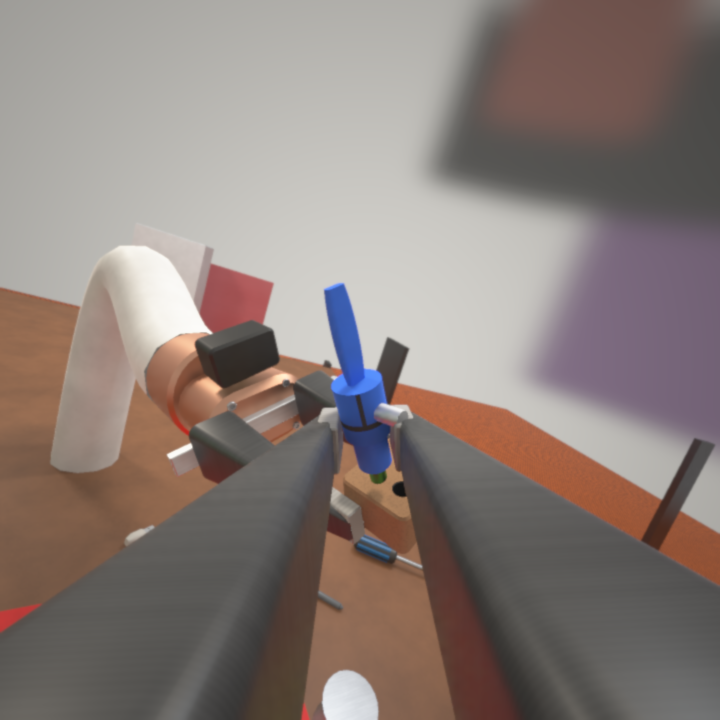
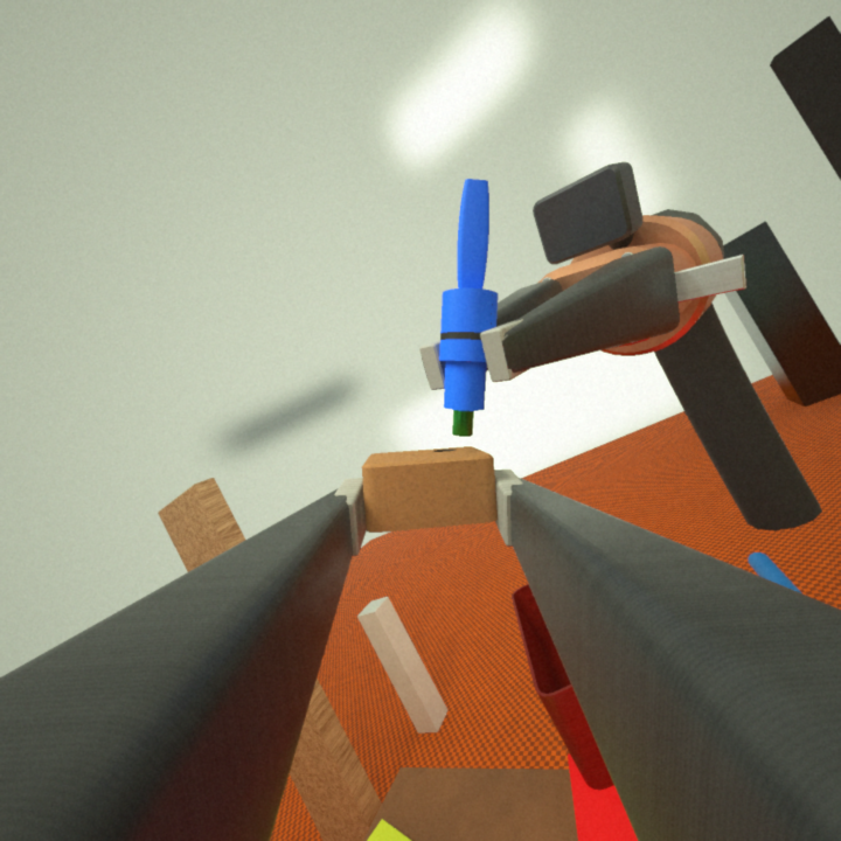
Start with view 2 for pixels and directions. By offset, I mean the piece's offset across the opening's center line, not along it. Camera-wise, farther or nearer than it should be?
Nearer

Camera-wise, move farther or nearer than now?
Farther

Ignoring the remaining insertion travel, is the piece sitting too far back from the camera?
No.

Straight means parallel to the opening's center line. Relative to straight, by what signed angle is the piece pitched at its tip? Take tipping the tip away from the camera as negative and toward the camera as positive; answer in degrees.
-6°

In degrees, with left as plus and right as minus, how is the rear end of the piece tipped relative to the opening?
-7°

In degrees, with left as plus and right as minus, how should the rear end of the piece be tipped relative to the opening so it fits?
+7°

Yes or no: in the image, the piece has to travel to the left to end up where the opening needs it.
Yes

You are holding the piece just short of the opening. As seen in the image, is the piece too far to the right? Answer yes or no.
Yes
